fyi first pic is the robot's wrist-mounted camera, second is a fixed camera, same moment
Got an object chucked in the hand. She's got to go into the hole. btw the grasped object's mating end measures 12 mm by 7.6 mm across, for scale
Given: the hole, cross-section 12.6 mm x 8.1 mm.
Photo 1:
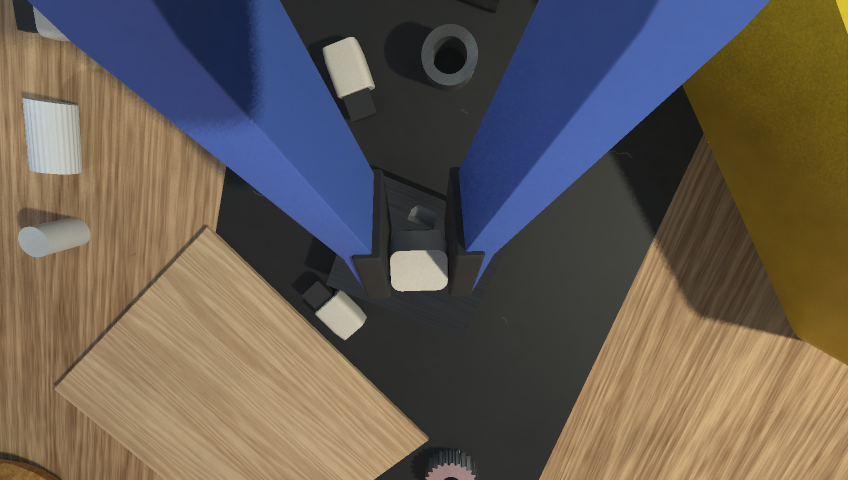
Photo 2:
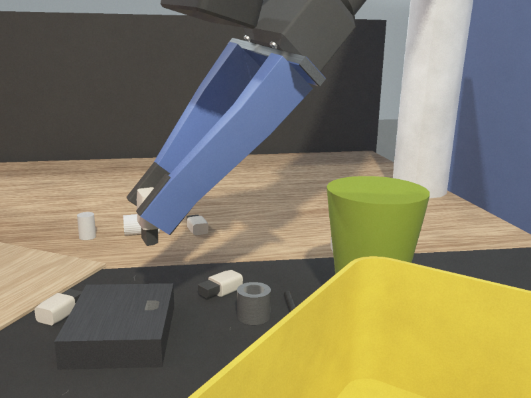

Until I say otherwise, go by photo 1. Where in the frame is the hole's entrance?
(423, 216)
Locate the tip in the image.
(418, 240)
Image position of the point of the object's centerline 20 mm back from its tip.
(418, 257)
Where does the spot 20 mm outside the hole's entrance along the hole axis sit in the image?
(420, 226)
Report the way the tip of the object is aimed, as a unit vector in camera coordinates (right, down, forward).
[-0.02, -0.25, 0.97]
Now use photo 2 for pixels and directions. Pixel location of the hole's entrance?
(152, 305)
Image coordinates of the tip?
(150, 241)
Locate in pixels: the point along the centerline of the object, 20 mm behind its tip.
(149, 210)
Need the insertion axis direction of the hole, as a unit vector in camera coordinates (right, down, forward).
[-0.02, 0.95, 0.30]
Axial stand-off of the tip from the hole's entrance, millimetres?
43.5 mm
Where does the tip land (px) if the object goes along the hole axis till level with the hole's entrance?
(153, 305)
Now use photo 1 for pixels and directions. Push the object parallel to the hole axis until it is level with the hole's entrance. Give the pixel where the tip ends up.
(425, 215)
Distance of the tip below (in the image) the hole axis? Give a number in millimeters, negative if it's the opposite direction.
-0.5
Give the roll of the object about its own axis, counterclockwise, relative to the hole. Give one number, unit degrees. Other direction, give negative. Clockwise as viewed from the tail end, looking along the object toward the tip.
24
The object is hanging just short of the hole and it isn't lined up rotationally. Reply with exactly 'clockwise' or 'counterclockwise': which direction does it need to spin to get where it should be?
clockwise
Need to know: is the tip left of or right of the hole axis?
Right
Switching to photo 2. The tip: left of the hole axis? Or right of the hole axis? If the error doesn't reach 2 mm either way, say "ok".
ok
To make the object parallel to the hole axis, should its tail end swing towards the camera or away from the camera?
Away
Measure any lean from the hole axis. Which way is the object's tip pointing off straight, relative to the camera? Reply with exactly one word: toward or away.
away
